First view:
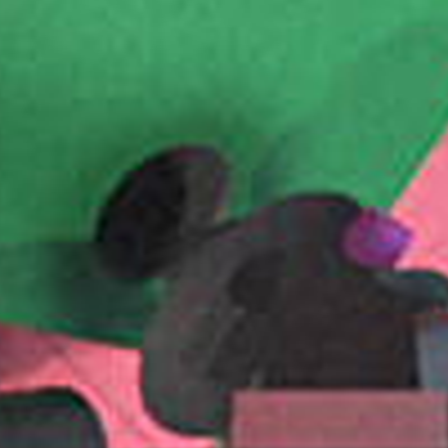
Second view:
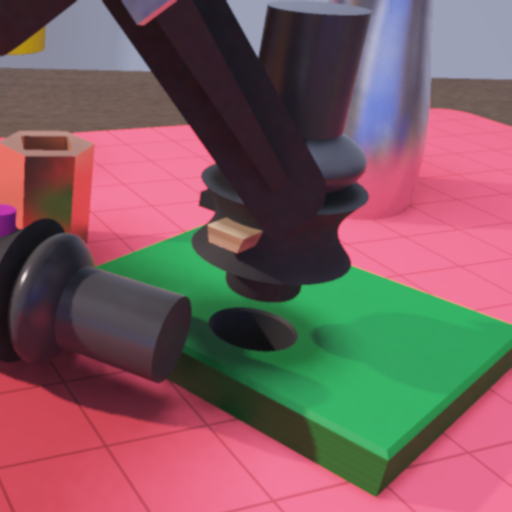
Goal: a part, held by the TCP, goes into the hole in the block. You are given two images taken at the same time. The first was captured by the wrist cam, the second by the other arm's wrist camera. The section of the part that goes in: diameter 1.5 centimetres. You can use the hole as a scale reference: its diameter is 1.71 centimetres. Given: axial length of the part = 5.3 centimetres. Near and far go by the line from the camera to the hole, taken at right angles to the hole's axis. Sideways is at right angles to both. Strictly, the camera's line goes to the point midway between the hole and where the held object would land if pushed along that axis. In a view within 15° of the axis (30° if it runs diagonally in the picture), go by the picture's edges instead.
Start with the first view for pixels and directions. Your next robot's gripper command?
It's lined up and straight, so guide it straight in.

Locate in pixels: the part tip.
[218, 273]

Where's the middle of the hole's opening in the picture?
[164, 214]

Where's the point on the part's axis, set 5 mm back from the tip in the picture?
[246, 299]

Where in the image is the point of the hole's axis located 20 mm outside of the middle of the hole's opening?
[272, 319]

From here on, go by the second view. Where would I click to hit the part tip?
[262, 286]

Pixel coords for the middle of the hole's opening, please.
[252, 328]

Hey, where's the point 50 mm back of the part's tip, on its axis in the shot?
[314, 28]

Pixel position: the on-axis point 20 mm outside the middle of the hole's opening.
[270, 242]

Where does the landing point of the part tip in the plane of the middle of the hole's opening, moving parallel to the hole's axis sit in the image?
[253, 330]

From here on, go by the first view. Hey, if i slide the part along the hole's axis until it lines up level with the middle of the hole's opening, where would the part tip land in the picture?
[164, 220]

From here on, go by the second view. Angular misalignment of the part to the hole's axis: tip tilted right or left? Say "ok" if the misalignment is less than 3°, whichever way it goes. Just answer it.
ok
